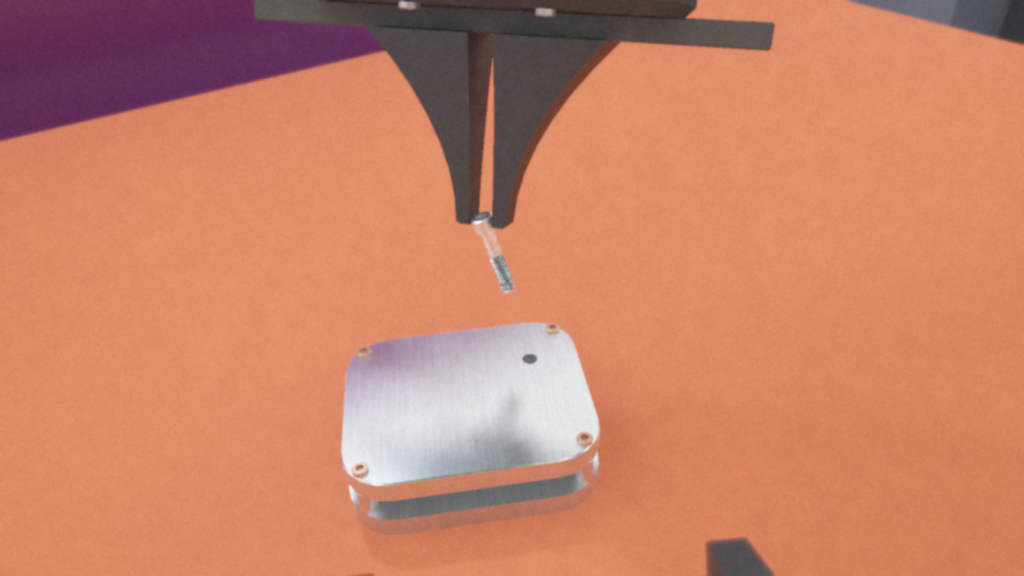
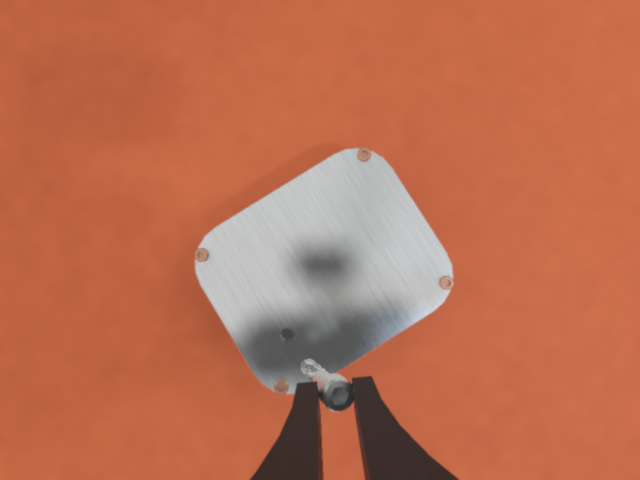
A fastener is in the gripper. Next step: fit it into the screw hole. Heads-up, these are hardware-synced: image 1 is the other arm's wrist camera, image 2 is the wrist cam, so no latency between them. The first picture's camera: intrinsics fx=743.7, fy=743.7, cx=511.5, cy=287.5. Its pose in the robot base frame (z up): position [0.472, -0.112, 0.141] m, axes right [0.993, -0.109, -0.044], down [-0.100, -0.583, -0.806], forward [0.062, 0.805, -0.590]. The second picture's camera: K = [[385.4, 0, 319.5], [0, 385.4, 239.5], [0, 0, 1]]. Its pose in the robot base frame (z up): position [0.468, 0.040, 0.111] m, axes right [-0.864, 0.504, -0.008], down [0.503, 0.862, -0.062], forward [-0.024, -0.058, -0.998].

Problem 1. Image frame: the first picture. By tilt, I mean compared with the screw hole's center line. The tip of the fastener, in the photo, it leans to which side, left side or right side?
right
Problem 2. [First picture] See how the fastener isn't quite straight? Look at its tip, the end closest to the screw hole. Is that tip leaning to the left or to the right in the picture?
Right
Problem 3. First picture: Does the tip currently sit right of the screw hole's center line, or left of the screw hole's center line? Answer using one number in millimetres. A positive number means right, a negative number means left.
-5.2
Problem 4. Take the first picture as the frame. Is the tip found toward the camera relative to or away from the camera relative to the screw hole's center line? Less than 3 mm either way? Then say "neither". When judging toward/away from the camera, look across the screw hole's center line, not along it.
Away
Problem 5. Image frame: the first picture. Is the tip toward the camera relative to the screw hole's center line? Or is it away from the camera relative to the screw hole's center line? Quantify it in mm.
Away, 6.3 mm
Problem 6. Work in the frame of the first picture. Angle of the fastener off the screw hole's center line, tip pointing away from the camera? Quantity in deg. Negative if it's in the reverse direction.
-5
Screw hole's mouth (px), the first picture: x=529, y=358
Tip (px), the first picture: x=508, y=288
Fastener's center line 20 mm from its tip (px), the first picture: x=485, y=229
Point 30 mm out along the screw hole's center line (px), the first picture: x=526, y=276
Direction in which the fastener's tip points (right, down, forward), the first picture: [0.31, 0.81, 0.50]
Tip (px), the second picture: x=308, y=367
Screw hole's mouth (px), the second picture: x=286, y=335
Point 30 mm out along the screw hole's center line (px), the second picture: x=273, y=361
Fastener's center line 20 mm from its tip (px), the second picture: x=332, y=389
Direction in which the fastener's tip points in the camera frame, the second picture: [-0.27, 0.10, 0.96]
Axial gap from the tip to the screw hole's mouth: 21.6 mm
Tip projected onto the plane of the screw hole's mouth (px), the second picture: x=311, y=347
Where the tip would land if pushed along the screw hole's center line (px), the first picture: x=512, y=345
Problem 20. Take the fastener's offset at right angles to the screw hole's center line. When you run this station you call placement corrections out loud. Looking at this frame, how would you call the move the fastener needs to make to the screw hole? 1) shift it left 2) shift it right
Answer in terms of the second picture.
1
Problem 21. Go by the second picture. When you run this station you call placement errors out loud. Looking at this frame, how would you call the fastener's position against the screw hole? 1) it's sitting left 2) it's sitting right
2
